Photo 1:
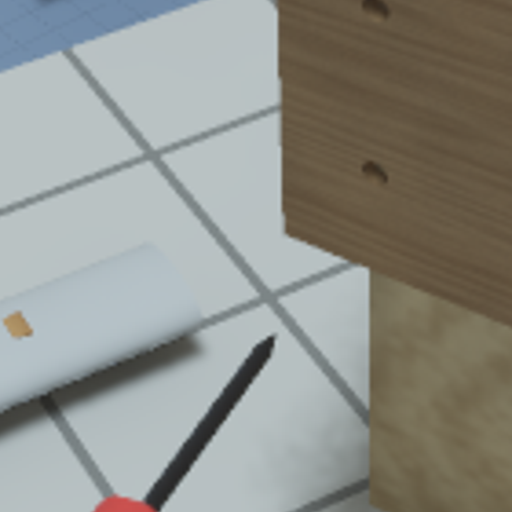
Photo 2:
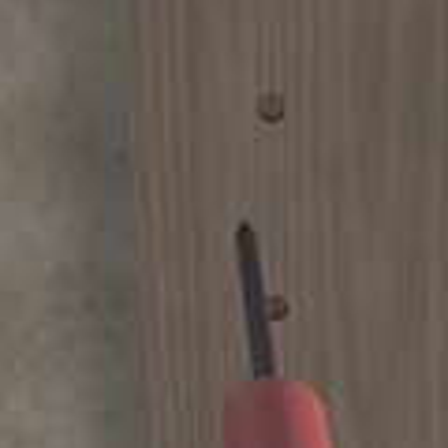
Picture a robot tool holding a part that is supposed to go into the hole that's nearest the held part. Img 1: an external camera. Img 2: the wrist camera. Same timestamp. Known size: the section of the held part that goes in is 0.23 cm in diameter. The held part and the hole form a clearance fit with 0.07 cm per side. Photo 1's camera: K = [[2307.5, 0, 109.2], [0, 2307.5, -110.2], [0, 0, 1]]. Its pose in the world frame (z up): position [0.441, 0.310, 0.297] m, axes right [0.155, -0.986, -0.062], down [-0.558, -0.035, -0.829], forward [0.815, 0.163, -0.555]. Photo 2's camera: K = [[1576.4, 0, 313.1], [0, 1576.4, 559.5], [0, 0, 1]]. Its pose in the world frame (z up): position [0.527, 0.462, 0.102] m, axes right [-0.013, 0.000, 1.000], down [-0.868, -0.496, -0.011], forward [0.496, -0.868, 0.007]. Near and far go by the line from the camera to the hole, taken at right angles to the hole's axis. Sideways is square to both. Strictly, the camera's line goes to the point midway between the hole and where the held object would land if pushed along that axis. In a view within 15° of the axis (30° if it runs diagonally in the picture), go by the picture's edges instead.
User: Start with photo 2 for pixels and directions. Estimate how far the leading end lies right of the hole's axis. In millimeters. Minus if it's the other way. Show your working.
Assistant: Leading end at [243, 220], hole at [271, 107]
Gap along the axis ≈ 29.1 mm
Pushed straight in, it lands at [249, 128]
Its miss has a component of 21.0 px left
Scale that way ≈ 8.22 px/mm
Offset = 21.0 / 8.22 = 2.6 mm
Final answer: -2.6

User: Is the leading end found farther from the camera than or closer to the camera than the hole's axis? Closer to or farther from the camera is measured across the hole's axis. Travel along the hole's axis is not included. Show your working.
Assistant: Photo 2: leading end at [243, 220], hole at [271, 107]
Photo 1: leading end at [275, 334], hole at [375, 173]
Let g be the gap along the axis, d the offset away from photo 2's camera, and s the offset to the right in photo 2
s ≈ -2.6 mm
In photo 2 it looks 11.7 mm out along the axis: 0.32 g + 0.95 d + 0.02 s = 11.7
In photo 1 it looks 22.6 mm out along the axis: 0.75 g - 0.28 d - 0.6 s = 22.6
Solving: g = 29.0 mm, d = 2.6 mm
Final answer: Farther

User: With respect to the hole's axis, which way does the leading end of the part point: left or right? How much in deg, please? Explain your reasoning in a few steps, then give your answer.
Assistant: Leading end at [243, 220]
30 mm back along its center line: [265, 378]
If it were straight, that would be at [235, 347]
The difference has a component of 31.3 px right
At about 10.88 px/mm, that's 31.3 / 10.88 = 2.9 mm
Its tail end leans asin(2.9 / 30) = 6° that way, so its leading end points left
Final answer: Left, 6°

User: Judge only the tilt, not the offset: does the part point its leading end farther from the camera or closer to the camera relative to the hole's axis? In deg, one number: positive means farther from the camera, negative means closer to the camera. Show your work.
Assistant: If it were straight, the part would be seen about 22° from end-on
It's seen about 29° from end-on
Its tail end leans 29 - 22 = 7° farther from the camera, so its leading end points closer to the camera
Final answer: -7
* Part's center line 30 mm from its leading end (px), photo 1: [160, 492]
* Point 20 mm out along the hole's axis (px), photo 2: [269, 166]
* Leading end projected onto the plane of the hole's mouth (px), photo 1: [392, 196]
